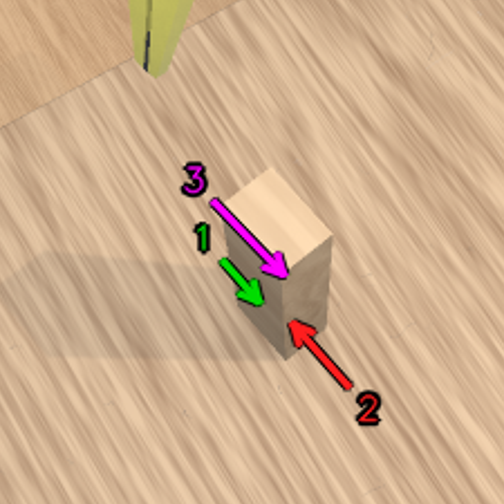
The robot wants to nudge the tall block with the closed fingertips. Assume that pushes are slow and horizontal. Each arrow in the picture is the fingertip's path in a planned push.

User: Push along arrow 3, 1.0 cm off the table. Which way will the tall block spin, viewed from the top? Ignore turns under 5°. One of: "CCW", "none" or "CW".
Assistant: CW
